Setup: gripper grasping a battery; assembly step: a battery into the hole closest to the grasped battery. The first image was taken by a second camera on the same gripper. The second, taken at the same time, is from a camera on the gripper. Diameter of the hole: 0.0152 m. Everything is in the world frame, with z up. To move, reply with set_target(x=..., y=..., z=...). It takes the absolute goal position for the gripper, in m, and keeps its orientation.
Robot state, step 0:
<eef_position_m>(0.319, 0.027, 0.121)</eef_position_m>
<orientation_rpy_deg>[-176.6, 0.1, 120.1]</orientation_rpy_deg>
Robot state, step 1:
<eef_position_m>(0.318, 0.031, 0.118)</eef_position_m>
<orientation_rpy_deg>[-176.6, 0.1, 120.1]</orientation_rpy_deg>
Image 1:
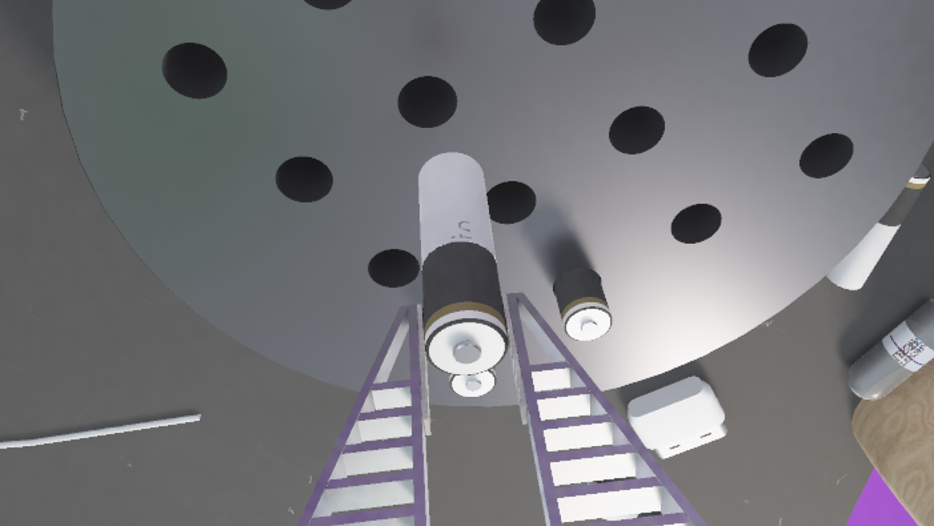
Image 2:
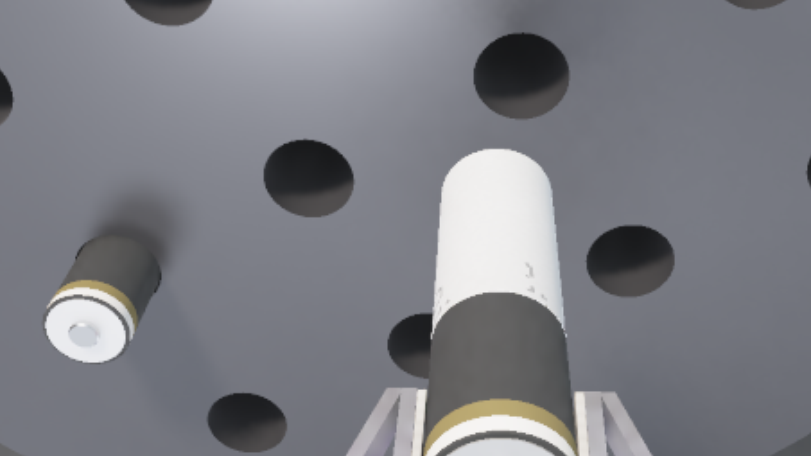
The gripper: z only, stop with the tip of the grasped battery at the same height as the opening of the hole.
set_target(x=0.318, y=0.031, z=0.084)
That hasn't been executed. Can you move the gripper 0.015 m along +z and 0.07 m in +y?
set_target(x=0.318, y=0.101, z=0.133)
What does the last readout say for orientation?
[-176.6, 0.1, 120.1]
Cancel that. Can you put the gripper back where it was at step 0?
set_target(x=0.319, y=0.027, z=0.121)
